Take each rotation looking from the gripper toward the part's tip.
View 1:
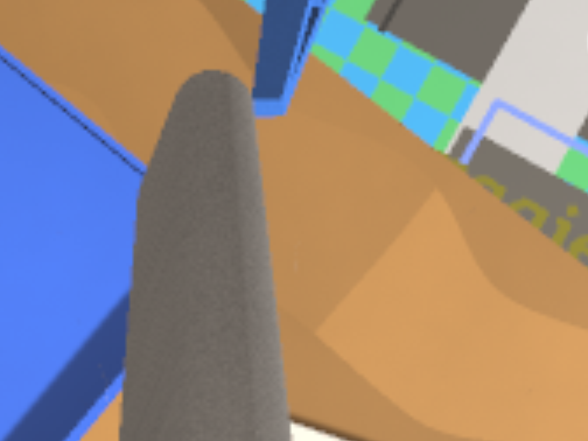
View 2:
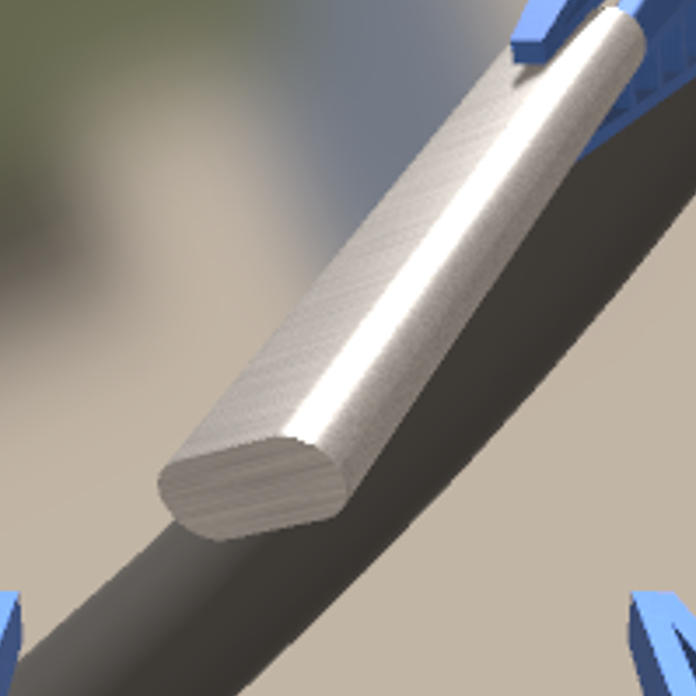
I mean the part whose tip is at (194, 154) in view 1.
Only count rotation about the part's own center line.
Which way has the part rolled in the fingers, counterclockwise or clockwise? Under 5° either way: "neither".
clockwise

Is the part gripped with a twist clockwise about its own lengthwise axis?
yes
